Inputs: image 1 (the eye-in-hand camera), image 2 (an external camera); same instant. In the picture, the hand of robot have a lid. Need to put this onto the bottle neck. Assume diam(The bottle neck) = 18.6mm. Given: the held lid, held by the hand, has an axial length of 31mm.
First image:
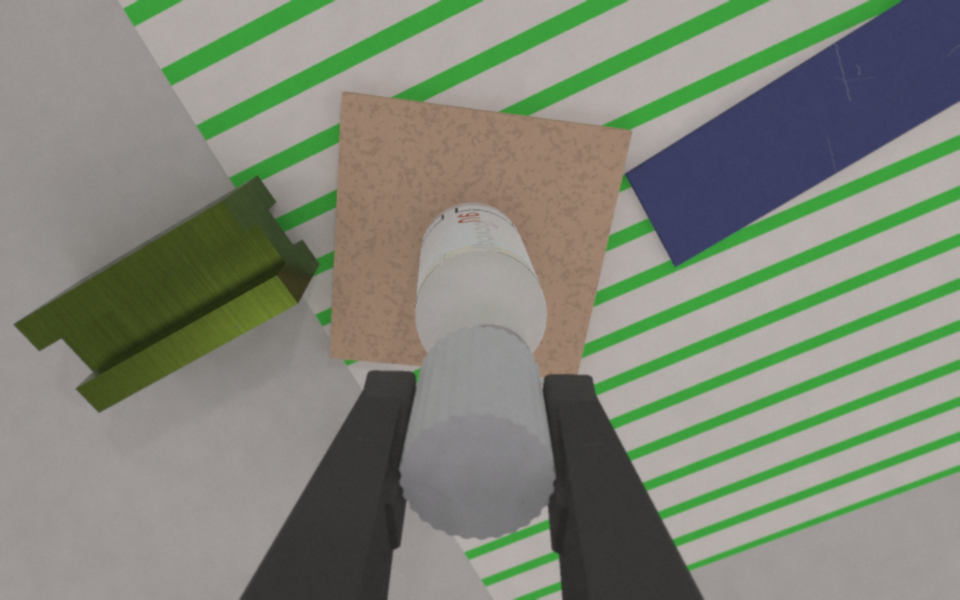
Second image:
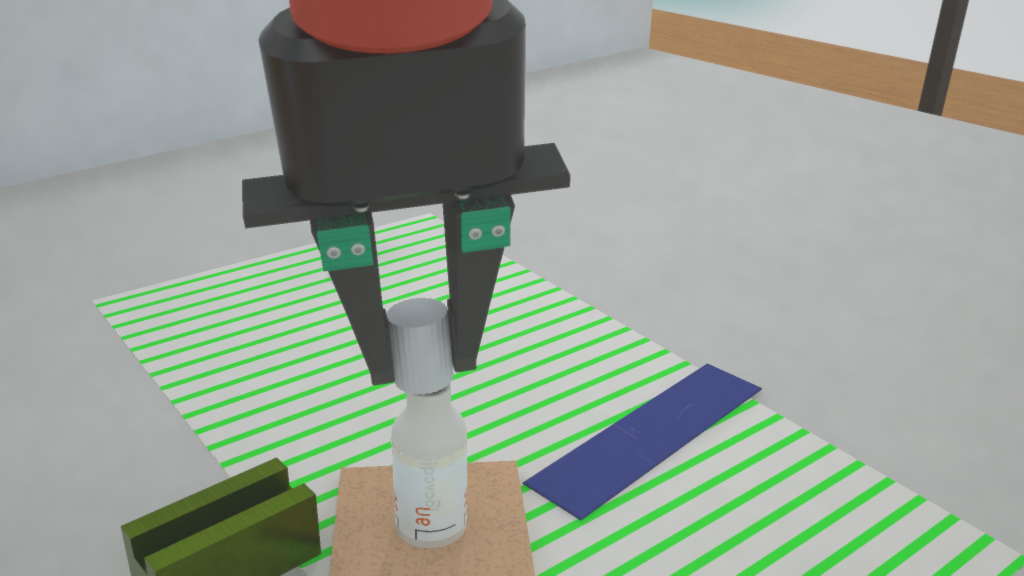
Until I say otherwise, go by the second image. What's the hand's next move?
Tilt the lid's tail end 4 deg right, pivoting on its leading end. Move the lid 1.8 mm right and 1.6 mm away from the camera. Then guide it straight on.
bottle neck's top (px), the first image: x=488, y=363
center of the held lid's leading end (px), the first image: x=479, y=380
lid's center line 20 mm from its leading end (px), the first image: x=478, y=438
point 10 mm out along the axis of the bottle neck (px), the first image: x=491, y=388
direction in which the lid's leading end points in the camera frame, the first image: [0.02, -0.39, 0.92]
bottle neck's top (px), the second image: x=428, y=384
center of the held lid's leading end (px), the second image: x=423, y=377
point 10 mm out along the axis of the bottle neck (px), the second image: x=428, y=363
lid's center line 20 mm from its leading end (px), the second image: x=419, y=335
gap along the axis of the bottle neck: 4.4 mm
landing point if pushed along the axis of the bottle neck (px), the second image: x=424, y=386
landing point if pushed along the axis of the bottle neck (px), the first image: x=478, y=369
